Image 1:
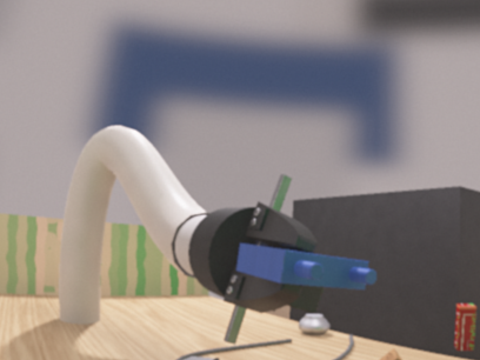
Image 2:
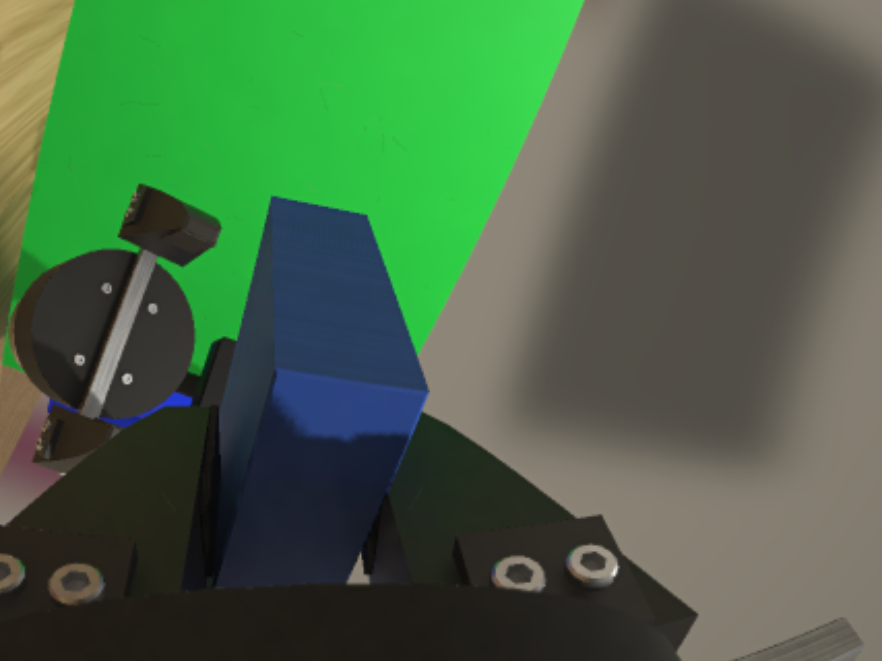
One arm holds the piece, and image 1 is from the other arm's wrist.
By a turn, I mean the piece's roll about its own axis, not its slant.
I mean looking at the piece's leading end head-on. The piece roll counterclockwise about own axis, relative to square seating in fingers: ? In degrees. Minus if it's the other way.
12

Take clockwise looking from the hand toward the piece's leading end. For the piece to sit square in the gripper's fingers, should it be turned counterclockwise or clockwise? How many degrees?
Counterclockwise, 12°
